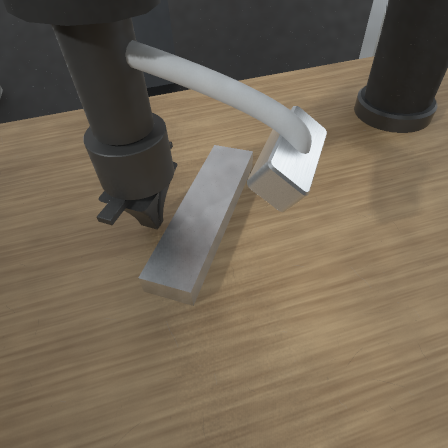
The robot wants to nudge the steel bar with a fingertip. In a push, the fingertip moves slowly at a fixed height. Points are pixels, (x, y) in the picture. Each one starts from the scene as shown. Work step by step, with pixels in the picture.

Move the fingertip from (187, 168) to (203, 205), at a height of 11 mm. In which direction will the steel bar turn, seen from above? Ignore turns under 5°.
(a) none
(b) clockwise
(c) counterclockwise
Center of mass: (205, 212)
The line of the push goes through the center of mass.
The fingertip meets that side 53° from head-on, so it slides along it, and the force ends up left of the center of mass.
That turns it clockwise.
Answer: b

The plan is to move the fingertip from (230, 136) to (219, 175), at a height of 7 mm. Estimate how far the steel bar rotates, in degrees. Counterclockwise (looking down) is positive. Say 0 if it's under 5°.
Center of mass: (205, 212)
Looking along the push, its line passes 2 mm left of the center of mass.
That leaves almost no lever to turn it.
Answer: 0

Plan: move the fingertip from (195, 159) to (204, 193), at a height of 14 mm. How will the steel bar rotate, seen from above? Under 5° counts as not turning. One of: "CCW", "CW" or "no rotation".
Center of mass: (205, 212)
Looking along the push, its line passes 3 mm left of the center of mass.
The fingertip meets that side 59° from head-on, so it slides along it, and the force ends up left of the center of mass.
That turns it clockwise.
Answer: CW

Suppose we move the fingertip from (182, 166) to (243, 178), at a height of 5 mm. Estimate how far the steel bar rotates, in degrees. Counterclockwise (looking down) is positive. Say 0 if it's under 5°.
Center of mass: (205, 212)
Looking along the push, its line passes 58 mm left of the center of mass.
Pushing on the left turns it clockwise.
Answer: -28

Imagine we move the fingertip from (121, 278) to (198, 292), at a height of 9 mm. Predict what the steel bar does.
Center of mass: (205, 212)
Looking along the push, its line passes 80 mm right of the center of mass.
Pushing on the right turns it counterclockwise.
Answer: It slides, and turns counterclockwise by about 25° (seen from above).

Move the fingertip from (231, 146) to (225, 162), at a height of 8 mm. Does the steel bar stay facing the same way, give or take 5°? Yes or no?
Center of mass: (205, 212)
The line of the push goes through the center of mass.
That leaves almost no lever to turn it.
Answer: Yes
